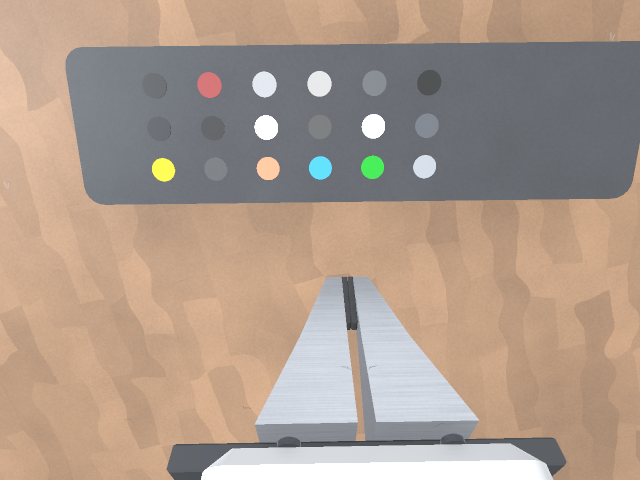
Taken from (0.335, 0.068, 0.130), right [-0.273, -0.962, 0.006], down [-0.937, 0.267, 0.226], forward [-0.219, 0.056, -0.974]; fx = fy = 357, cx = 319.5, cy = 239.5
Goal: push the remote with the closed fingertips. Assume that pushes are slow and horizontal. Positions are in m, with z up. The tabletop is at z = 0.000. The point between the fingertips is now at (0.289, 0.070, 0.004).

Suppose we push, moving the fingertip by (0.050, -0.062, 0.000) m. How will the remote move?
It slides, and turns counterclockwise by about 20° (seen from above).
